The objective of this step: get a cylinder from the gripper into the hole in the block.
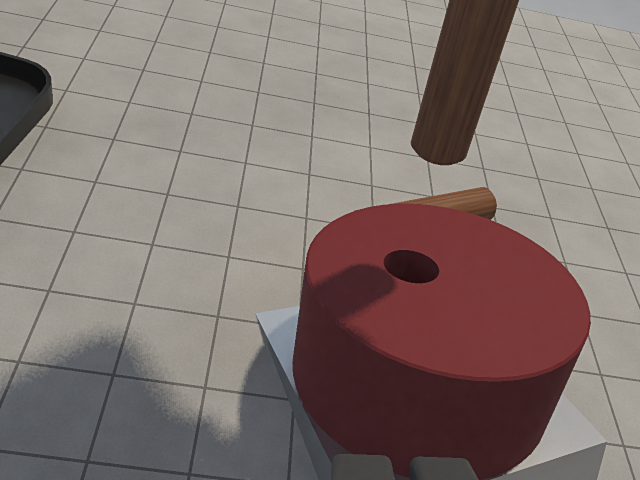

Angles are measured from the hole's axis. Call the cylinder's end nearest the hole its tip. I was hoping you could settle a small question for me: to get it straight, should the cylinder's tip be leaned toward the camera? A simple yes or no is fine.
Yes
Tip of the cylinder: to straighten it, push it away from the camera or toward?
Toward
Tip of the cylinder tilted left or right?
Left
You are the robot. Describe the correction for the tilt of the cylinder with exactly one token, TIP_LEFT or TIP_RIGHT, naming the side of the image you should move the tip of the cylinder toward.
TIP_RIGHT
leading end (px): [437, 153]
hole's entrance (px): [411, 266]
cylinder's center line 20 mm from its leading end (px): [454, 97]
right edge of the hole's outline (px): [439, 272]
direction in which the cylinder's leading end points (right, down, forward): [-0.15, 0.77, 0.62]
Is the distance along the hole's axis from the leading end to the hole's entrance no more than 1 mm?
no
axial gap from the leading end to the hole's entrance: 4.59 cm
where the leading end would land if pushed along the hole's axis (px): [409, 267]
